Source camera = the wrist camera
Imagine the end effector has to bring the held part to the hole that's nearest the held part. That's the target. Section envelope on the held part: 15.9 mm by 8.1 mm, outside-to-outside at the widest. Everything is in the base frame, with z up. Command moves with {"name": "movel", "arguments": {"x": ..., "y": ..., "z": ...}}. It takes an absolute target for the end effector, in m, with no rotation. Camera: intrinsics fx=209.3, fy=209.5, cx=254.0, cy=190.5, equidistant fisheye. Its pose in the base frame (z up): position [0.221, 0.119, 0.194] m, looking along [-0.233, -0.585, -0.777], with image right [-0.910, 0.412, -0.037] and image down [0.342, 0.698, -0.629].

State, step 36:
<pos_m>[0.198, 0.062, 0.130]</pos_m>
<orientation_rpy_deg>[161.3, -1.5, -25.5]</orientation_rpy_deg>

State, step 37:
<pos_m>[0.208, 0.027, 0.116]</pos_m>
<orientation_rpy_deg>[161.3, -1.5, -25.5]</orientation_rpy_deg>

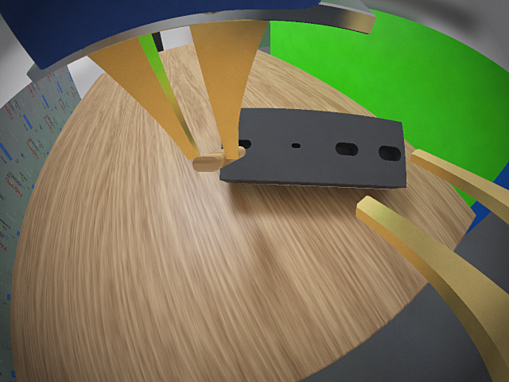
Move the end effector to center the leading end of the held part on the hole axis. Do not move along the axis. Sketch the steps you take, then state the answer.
Now at [0.208, 0.027, 0.116]
Move by [-0.006, -0.008, 0.007]
x: 0.208 - 0.006 = 0.202
y: 0.027 - 0.008 = 0.019
z: 0.116 + 0.007 = 0.123
=> {"name": "movel", "arguments": {"x": 0.202, "y": 0.019, "z": 0.123}}
